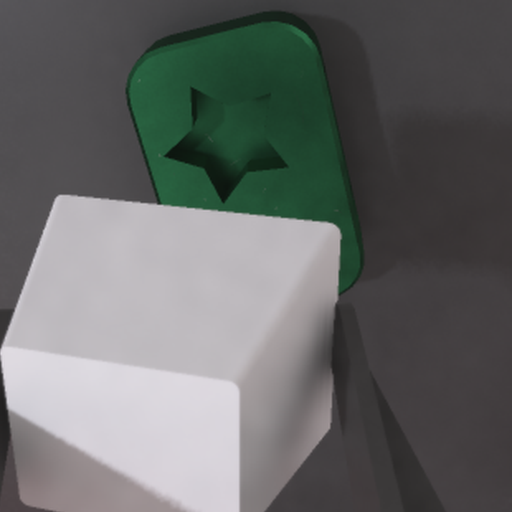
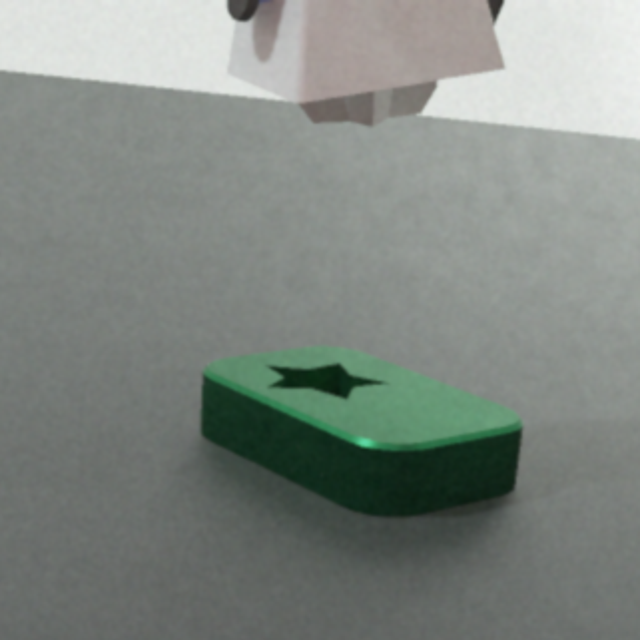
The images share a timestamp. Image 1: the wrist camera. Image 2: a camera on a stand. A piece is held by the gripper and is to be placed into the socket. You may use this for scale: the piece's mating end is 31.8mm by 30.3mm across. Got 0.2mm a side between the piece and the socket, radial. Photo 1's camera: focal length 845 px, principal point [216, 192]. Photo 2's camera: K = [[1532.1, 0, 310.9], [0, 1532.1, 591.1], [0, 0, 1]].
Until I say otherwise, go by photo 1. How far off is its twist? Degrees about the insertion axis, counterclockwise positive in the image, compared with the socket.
-14.6

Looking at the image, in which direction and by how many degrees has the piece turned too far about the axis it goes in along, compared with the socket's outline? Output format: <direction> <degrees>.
clockwise 14.6

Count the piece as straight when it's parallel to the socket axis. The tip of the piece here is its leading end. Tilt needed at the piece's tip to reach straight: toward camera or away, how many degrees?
Away, 4.3°

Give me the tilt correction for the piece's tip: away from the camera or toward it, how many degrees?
Away from the camera, 4.3°

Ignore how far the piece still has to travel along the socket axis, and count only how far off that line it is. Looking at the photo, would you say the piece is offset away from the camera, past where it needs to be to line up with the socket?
Yes

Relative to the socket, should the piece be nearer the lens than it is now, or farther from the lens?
Nearer

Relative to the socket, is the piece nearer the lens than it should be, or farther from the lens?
Farther

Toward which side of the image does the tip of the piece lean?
Right

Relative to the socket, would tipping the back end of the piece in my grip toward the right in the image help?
Yes

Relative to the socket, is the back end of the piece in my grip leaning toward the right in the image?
No

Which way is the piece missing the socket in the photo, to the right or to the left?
It's missing it to the right.

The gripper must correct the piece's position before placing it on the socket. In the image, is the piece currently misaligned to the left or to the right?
To the right
